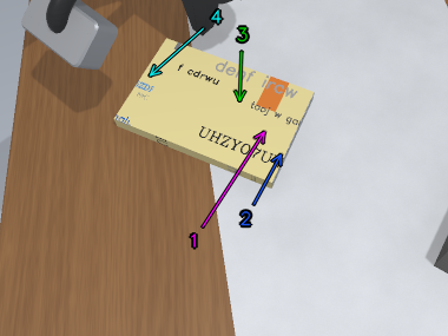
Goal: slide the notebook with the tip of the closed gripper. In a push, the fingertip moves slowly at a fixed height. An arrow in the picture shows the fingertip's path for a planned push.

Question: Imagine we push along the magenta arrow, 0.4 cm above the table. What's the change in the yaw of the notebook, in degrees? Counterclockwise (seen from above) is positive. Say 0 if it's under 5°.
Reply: 28

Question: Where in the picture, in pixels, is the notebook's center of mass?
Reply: (215, 108)

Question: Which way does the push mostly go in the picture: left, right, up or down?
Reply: up
